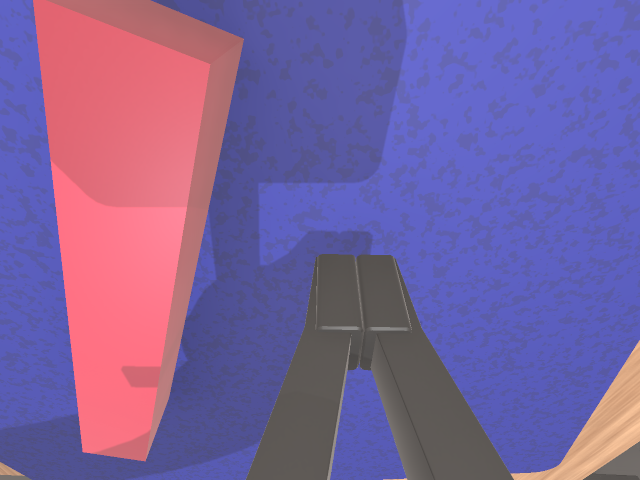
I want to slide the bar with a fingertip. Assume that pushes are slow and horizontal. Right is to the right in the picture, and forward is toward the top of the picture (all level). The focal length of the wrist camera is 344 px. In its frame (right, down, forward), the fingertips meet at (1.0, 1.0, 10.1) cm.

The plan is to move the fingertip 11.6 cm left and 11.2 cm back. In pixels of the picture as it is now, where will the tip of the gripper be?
(105, 438)

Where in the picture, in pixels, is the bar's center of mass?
(138, 308)

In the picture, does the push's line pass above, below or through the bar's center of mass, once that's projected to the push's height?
Below it

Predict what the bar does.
It slides, and turns clockwise by about 15° (seen from above).
